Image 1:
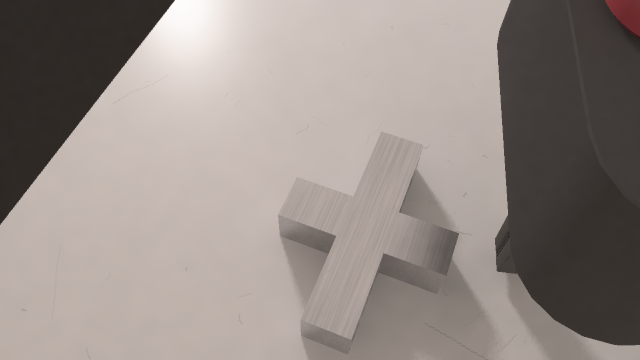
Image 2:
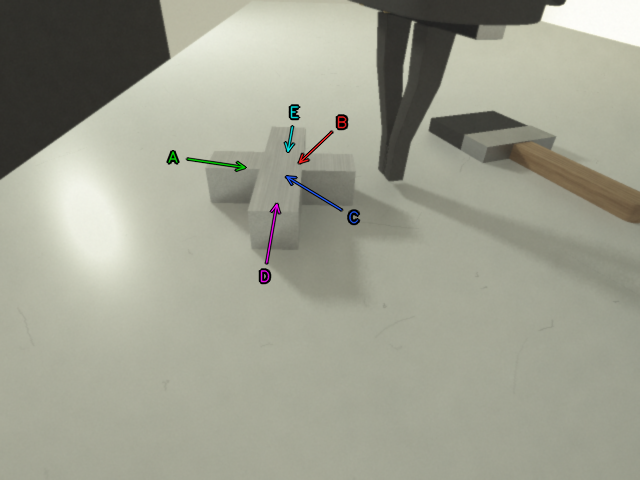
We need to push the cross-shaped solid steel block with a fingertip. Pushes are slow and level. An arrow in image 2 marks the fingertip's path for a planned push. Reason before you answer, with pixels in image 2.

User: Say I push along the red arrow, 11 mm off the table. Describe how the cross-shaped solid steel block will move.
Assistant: Center of mass: (282, 178)
Path: (331, 132) to (299, 162)
Looking along the push, its line passes 1 mm right of the center of mass.
The fingertip meets that side 68° from head-on, so it slides along it, and the force ends up right of the center of mass.
That turns it counterclockwise.
Answer: It slides, and turns counterclockwise by about 10° (seen from above).
